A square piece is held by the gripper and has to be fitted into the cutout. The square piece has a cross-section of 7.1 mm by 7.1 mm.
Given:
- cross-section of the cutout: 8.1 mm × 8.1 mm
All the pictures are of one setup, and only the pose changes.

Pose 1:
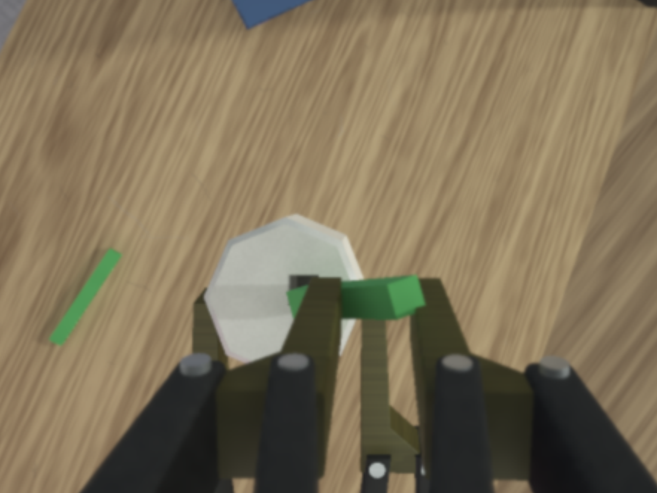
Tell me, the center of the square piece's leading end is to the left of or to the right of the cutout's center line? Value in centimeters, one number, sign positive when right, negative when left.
-0.02
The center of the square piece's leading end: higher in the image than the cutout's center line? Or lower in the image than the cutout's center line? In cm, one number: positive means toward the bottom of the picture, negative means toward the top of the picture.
0.26
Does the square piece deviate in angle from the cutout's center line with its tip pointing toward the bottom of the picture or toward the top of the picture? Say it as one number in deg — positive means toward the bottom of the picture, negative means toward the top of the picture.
8
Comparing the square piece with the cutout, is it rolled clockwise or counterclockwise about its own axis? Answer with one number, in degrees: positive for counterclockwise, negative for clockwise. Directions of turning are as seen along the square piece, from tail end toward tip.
16
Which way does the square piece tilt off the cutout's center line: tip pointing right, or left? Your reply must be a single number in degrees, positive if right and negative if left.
-28
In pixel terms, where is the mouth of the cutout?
(303, 290)
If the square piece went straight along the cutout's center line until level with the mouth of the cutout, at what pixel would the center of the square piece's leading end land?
(302, 299)

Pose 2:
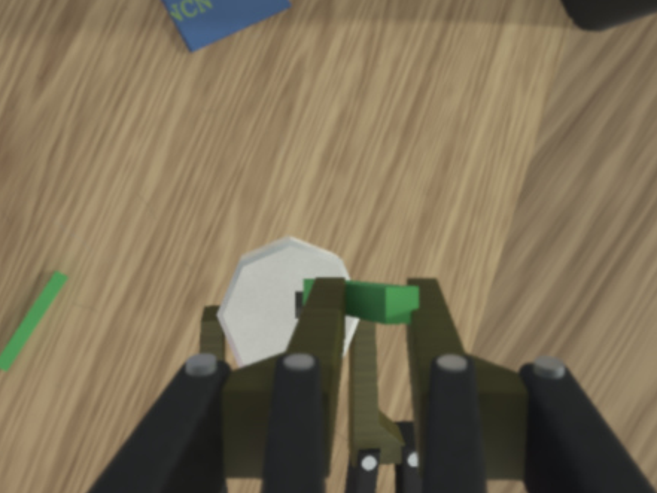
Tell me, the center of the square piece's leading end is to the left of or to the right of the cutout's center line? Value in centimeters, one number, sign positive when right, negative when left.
0.05
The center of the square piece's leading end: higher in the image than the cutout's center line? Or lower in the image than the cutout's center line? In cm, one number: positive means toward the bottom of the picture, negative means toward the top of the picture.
-0.66
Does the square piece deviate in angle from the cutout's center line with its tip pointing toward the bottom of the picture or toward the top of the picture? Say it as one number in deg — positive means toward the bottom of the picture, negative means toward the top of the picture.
4
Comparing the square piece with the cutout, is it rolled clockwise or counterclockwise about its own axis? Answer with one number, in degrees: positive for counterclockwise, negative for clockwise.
-1
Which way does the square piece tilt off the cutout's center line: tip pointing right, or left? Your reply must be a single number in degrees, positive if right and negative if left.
-14
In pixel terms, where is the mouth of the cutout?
(308, 304)
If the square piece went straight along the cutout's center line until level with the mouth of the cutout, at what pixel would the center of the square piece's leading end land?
(310, 281)

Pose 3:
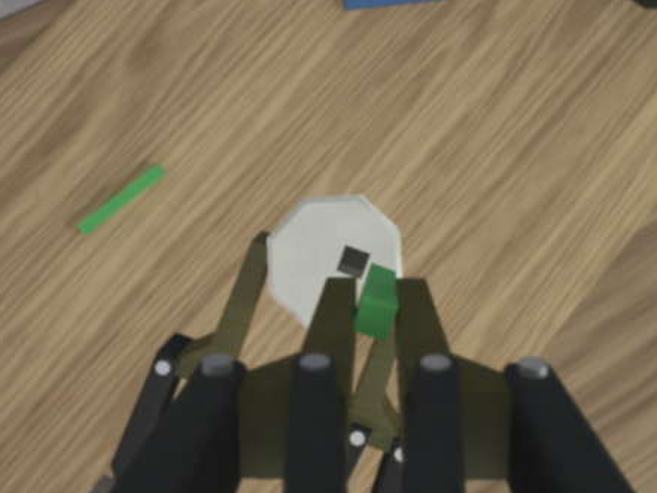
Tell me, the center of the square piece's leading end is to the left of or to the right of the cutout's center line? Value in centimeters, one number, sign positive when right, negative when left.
0.76
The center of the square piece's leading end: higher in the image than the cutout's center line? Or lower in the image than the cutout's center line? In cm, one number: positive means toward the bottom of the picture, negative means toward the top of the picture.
0.27
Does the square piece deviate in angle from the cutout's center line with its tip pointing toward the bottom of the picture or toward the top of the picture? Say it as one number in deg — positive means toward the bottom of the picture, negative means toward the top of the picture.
-1
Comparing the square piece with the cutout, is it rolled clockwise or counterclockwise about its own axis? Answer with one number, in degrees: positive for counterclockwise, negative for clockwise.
0
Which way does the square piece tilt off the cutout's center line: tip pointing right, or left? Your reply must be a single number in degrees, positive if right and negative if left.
1
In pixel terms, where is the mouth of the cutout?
(353, 262)
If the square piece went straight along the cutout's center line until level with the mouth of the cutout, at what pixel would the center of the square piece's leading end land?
(379, 271)

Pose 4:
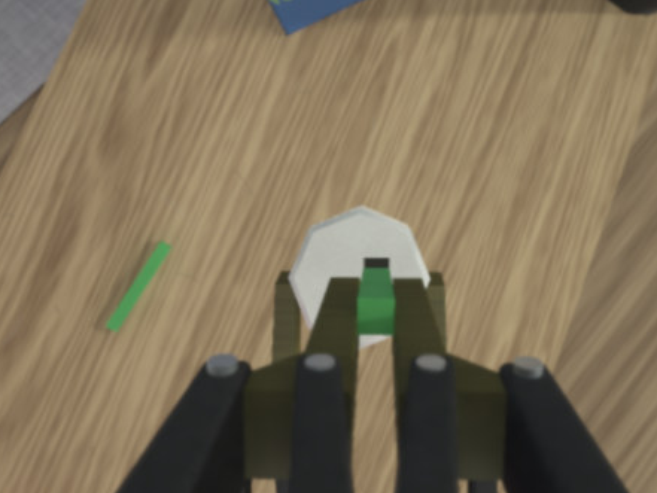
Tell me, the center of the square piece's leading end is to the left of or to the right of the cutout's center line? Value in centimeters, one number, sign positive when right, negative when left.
0.00
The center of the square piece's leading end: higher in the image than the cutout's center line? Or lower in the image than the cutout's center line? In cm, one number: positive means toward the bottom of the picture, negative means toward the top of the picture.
0.00
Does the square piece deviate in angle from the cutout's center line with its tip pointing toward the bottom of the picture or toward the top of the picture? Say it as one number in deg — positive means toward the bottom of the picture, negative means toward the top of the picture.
0
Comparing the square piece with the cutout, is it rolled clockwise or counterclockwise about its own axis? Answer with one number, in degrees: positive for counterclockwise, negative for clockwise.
0
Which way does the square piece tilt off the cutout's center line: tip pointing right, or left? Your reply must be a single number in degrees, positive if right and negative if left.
0
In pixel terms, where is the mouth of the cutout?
(376, 271)
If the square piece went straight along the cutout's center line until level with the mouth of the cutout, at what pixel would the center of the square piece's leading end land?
(376, 271)

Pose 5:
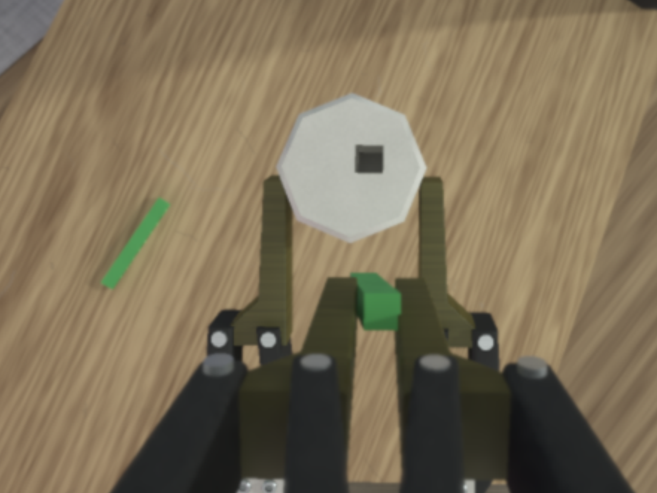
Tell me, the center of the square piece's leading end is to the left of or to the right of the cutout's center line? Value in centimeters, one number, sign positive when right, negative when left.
-0.13
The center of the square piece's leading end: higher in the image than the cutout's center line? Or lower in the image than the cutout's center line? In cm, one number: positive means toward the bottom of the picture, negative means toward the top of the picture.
3.48
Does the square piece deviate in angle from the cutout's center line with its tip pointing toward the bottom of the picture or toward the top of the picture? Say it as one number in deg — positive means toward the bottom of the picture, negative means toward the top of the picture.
0
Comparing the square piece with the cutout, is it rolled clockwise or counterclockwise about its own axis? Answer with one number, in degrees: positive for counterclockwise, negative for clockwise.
0
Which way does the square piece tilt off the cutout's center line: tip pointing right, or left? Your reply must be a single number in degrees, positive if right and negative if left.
-6
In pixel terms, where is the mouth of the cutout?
(369, 159)
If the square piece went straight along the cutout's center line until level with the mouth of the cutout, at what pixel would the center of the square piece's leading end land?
(364, 283)
